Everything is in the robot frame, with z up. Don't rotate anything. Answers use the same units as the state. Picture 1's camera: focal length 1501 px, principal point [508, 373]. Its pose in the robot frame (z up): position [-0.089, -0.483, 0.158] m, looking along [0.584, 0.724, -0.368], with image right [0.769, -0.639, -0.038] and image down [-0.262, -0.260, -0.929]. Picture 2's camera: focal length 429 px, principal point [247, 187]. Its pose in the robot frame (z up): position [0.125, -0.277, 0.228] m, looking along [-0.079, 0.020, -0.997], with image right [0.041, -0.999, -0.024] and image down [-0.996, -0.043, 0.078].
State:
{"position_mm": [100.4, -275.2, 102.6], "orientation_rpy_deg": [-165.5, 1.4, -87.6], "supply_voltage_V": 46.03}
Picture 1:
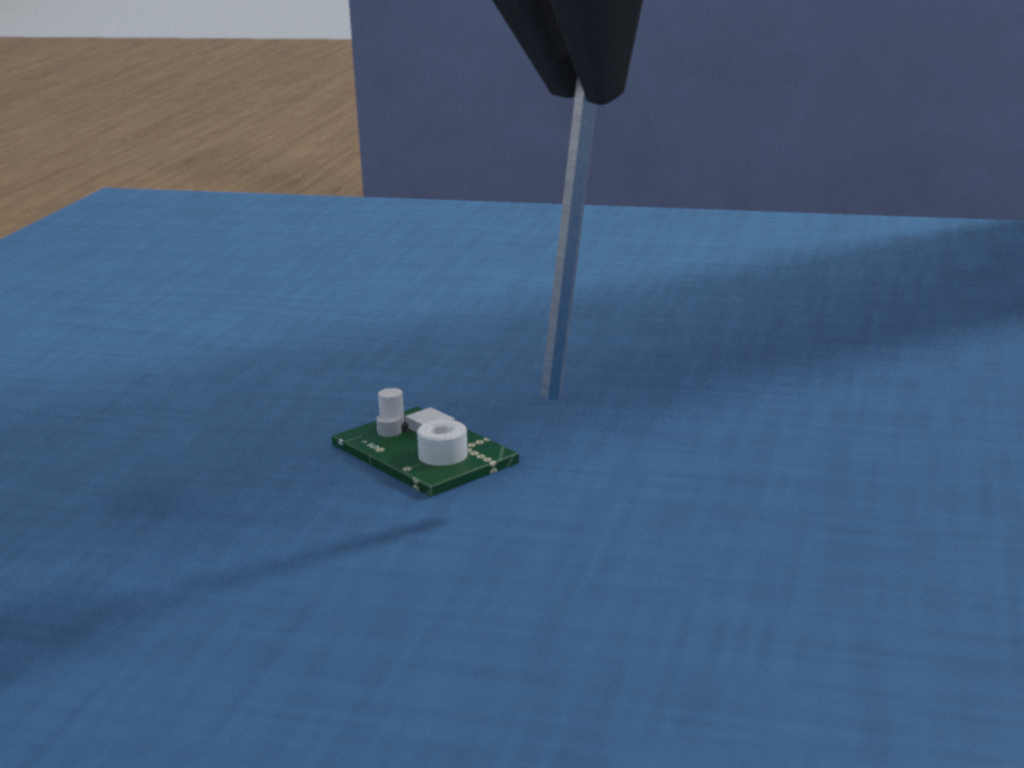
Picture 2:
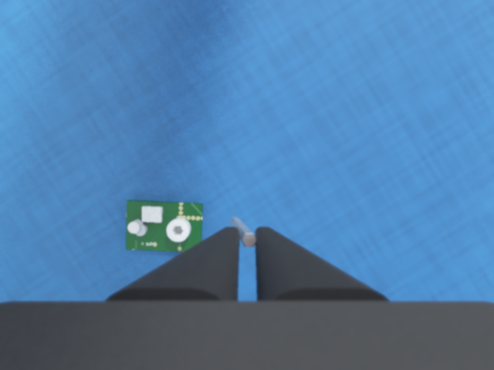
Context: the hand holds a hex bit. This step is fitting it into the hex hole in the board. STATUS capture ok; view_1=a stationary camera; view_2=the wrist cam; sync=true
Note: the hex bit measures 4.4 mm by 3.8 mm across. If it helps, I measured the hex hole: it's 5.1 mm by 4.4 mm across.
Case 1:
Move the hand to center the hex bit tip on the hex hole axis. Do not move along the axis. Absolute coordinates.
[92.5, -247.8, 102.6]
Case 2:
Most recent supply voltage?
46.03 V
